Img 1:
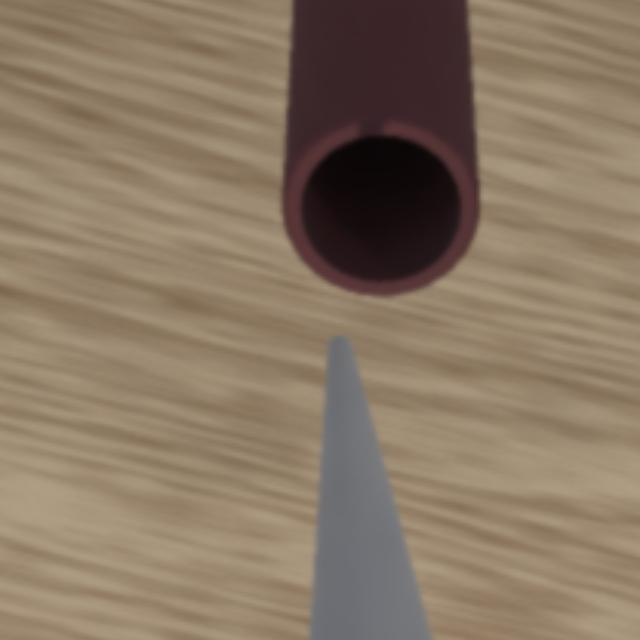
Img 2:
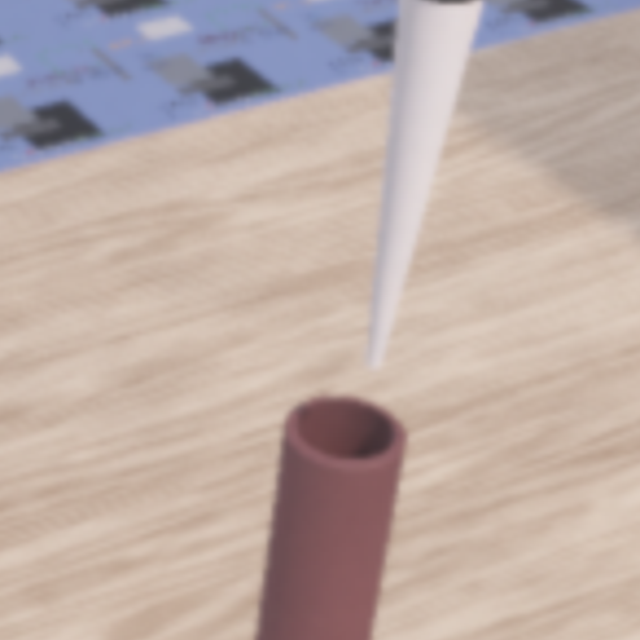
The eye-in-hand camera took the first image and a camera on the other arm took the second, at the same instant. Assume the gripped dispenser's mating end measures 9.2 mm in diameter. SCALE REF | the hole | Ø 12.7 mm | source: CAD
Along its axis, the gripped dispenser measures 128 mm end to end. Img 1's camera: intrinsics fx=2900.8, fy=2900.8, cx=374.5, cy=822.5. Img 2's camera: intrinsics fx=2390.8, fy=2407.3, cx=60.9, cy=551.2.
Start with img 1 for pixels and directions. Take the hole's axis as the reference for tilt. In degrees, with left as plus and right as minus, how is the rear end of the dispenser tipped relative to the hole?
-3°
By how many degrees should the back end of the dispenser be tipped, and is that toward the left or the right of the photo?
3°, toward the left.
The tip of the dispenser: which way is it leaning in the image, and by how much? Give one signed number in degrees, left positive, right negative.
3°
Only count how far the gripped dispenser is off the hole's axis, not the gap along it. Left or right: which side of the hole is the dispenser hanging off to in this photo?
left
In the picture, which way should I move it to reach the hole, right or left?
right
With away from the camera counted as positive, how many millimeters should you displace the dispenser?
-4.5 mm
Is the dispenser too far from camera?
Yes
